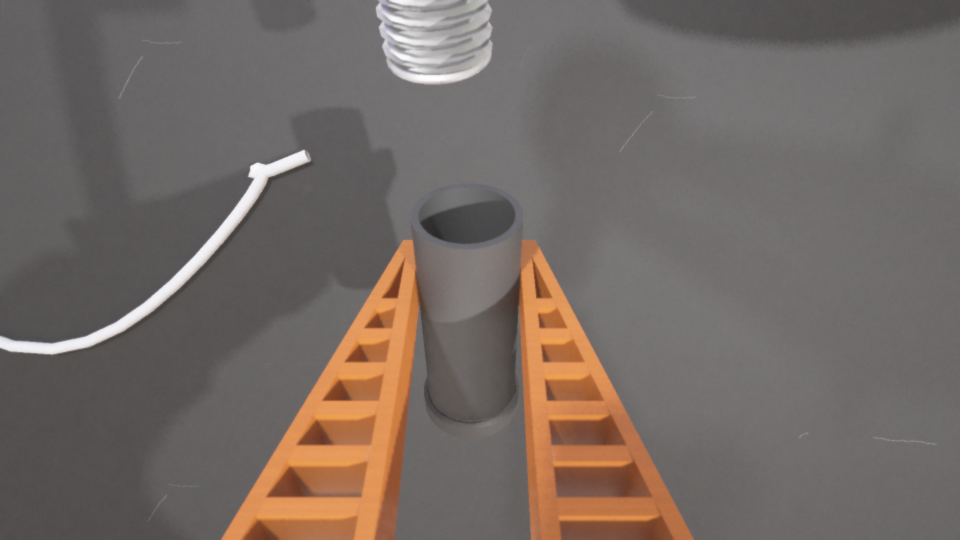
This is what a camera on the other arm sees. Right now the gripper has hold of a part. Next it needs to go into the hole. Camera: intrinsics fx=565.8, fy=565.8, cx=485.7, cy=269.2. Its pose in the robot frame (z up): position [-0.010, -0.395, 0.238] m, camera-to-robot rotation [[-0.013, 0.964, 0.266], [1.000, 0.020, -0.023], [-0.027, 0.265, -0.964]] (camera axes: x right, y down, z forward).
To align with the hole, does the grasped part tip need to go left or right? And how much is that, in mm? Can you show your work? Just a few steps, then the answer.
Tip at [439, 59], hole at [467, 213]
Gap along the axis ≈ 32.8 mm
Pushed straight in, it lands at [447, 206]
Its miss has a component of 19.2 px left
Scale that way ≈ 4.55 px/mm
Offset = 19.2 / 4.55 = 4.2 mm
Answer: Right, 4.2 mm
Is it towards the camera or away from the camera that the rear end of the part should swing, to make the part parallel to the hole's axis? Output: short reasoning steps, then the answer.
If it were straight, the part would be seen about 69° from end-on
It's seen about 63° from end-on
Its rear end leans 69 - 63 = 6° towards the camera, so its tip points away from the camera
Answer: Away
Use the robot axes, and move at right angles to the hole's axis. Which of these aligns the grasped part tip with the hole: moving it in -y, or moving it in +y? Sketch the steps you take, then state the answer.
Move right ≈ 4.2 mm, along [-0.04, 1.00, -0.08]
Move away from the camera ≈ -3.0 mm, along [-0.43, -0.09, -0.90]
y: 4.2 × 1.0 + -3.0 × -0.09 = 4.5 mm
Answer: +y
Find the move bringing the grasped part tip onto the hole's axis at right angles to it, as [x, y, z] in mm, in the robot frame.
[1.1, 4.5, 2.3]
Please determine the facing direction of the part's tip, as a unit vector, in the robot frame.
[0.84, 0.04, -0.54]
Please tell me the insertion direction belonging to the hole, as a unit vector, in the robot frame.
[0.90, 0.00, -0.43]
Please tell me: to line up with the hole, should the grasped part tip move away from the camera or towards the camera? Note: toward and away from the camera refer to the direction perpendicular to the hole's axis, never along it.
Towards
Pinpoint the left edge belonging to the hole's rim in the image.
[418, 215]
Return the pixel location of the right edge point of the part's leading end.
[488, 55]
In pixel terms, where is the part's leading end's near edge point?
[440, 84]
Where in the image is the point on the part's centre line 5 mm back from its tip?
[436, 32]
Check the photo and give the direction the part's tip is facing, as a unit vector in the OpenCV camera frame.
[0.04, 0.67, 0.74]
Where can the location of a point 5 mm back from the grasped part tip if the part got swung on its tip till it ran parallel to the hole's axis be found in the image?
[438, 30]
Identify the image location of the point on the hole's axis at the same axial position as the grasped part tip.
[463, 64]
